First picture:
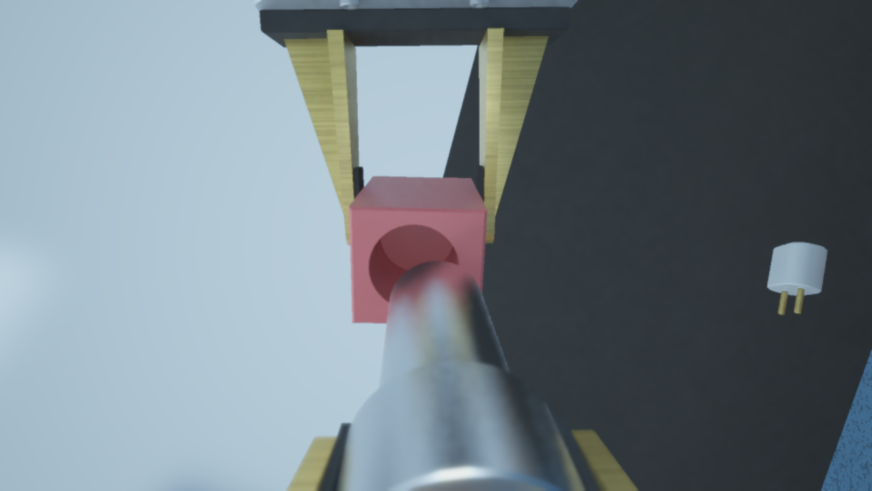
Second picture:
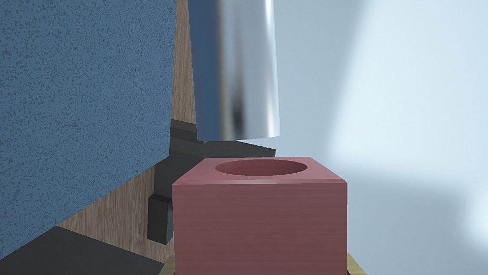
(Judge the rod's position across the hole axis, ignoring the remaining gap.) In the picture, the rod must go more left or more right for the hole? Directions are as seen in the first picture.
More left
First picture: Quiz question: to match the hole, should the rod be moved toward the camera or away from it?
Toward it
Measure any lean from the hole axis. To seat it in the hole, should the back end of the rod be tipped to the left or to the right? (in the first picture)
left
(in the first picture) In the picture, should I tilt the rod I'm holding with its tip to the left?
No
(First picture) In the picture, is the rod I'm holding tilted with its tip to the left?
Yes
